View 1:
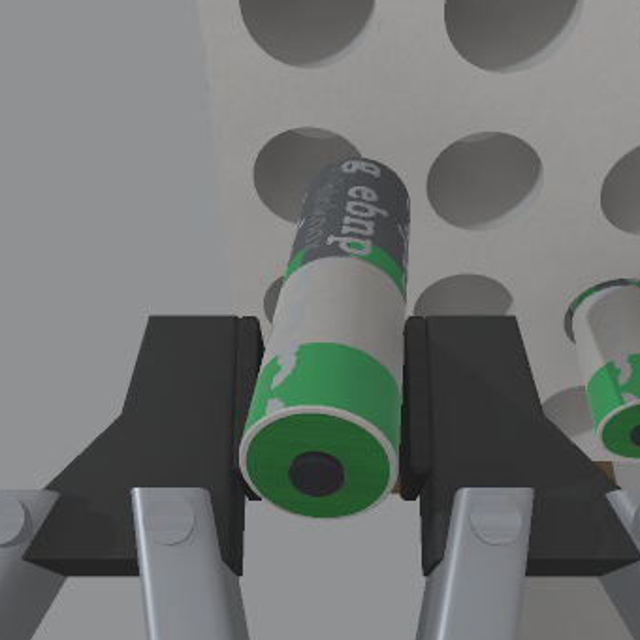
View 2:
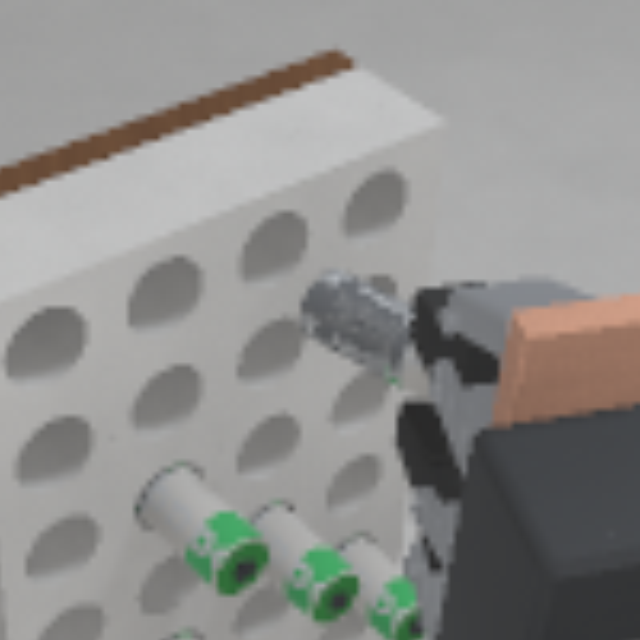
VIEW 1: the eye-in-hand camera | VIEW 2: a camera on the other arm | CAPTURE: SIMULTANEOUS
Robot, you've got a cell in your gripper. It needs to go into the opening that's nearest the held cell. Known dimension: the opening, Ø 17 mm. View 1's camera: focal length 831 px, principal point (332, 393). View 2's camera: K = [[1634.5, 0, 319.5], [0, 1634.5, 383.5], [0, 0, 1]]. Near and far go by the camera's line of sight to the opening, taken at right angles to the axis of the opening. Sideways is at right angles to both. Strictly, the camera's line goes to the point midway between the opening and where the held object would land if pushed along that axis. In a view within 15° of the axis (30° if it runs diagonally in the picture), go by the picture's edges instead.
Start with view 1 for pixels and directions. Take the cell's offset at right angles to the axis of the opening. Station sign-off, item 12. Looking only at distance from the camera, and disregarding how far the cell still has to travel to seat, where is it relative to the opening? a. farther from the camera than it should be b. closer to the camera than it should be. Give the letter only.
b

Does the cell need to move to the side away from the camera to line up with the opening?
Yes

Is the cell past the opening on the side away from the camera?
No

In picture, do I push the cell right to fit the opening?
No

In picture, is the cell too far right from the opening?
Yes

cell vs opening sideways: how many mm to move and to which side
6.8 mm, left

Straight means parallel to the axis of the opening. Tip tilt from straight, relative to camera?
8° away from the camera.

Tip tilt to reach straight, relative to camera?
8° toward the camera.

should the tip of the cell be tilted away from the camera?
no

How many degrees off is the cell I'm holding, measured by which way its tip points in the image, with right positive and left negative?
3°

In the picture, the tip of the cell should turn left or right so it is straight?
left

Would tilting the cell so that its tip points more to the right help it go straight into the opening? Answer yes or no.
no
